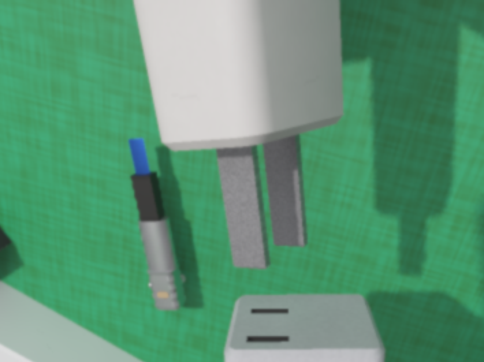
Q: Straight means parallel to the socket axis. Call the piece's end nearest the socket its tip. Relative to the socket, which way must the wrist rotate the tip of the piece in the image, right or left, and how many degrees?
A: Left, 5 degrees
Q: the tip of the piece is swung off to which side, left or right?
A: right
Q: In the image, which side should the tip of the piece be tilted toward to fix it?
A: Left
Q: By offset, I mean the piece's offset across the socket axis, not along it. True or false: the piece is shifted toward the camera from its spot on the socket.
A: False
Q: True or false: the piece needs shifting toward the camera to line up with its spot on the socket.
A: True
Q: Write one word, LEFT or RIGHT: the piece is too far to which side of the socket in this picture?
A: RIGHT
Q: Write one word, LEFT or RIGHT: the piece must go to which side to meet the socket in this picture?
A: LEFT
